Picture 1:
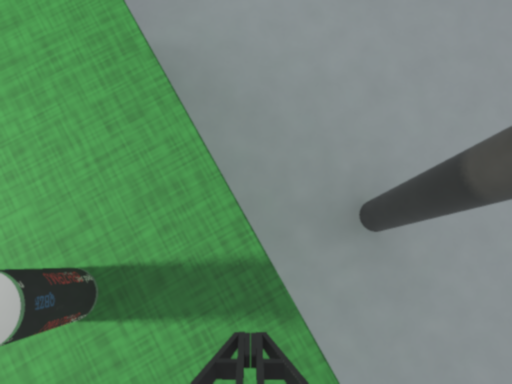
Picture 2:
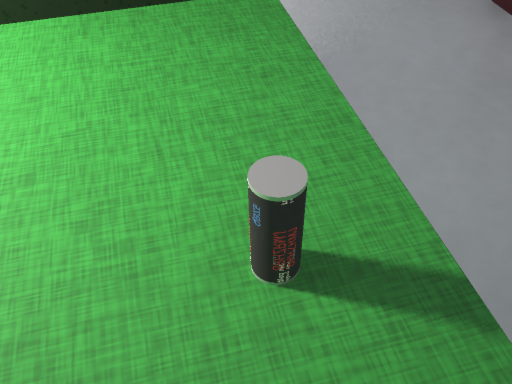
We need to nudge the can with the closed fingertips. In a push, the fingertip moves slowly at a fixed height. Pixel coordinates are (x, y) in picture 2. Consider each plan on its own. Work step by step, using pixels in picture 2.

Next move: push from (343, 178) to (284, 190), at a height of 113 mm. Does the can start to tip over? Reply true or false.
Center of mass: (276, 224)
The push is 113 mm up, and the edge of the base is 26 mm past the center of mass.
Tipping takes table friction over about 0.2, and most tables have more.
Answer: true

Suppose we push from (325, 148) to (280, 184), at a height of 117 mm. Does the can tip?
Center of mass: (276, 224)
The push is 117 mm up, and the edge of the base is 26 mm past the center of mass.
Tipping takes table friction over about 0.2, and most tables have more.
Answer: Yes
